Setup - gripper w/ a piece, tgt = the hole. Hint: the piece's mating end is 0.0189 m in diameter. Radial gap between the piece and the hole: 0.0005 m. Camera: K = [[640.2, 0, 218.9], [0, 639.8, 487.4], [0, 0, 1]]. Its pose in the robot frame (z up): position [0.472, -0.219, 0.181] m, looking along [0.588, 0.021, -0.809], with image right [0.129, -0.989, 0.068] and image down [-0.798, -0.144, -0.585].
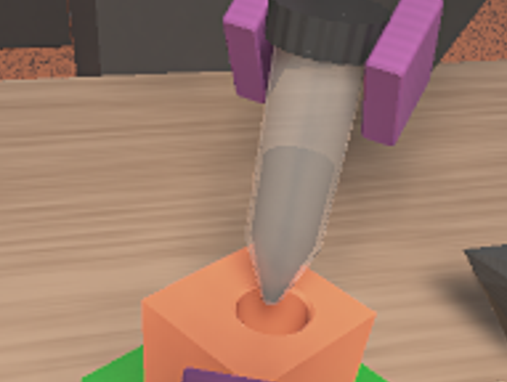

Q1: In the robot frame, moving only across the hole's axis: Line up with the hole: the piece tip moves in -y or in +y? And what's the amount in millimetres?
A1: -y, 0.9 mm
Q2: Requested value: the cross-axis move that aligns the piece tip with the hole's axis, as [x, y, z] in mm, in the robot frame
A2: [-0.9, -0.9, 0.0]
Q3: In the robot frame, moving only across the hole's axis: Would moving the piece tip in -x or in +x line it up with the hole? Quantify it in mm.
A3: -x, 0.9 mm
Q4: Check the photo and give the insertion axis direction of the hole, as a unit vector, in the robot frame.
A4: [0.00, 0.00, -1.00]
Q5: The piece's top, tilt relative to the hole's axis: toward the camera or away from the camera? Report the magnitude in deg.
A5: away, 5°
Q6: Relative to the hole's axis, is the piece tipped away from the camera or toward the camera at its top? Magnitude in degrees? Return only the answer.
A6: away, 5°
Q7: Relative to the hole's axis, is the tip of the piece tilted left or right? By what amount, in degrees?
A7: left, 2°
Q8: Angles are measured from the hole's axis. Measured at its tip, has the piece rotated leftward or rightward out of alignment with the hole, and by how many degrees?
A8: Leftward, 2°
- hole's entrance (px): (273, 307)
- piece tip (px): (270, 300)
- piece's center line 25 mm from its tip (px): (289, 208)
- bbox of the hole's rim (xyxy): [236, 284, 310, 332]
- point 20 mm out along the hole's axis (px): (284, 240)
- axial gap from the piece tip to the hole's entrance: 1.5 mm
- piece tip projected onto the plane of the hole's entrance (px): (270, 305)
